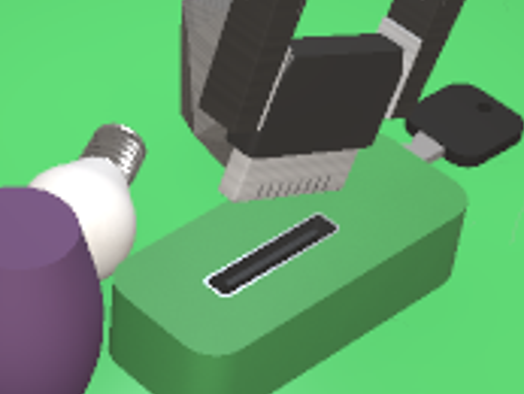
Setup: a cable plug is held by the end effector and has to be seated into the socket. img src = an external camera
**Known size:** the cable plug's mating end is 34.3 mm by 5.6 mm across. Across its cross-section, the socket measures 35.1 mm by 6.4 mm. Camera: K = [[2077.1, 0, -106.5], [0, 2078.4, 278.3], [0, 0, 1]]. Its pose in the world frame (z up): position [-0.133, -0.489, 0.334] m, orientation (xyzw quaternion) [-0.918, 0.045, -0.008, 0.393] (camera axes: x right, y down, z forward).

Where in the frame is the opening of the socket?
(272, 254)
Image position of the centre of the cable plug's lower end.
(280, 189)
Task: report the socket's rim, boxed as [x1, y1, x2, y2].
[204, 213, 339, 297]
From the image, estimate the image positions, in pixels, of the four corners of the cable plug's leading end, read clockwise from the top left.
(215, 189), (326, 177), (343, 190), (233, 203)
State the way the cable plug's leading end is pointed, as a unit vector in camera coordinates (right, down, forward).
[-0.25, 0.84, 0.49]
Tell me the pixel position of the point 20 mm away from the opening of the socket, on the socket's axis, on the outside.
(282, 185)
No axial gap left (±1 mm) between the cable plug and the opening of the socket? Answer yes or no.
no
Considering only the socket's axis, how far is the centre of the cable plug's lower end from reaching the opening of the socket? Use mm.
19 mm
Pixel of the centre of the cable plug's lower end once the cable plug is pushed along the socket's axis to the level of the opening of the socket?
(271, 253)
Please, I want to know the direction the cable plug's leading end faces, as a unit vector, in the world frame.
[-0.29, -0.20, -0.94]
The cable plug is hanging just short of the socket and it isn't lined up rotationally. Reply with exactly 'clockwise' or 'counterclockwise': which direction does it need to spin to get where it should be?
counterclockwise
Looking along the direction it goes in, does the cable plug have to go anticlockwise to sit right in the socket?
Yes
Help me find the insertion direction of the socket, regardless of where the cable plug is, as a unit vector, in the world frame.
[0.00, 0.00, -1.00]
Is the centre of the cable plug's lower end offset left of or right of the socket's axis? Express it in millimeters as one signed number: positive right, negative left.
0
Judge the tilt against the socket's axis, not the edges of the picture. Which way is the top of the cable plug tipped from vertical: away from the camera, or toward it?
away
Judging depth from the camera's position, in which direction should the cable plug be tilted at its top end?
Toward the camera's position
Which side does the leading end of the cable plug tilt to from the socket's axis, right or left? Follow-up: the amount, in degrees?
12 deg left
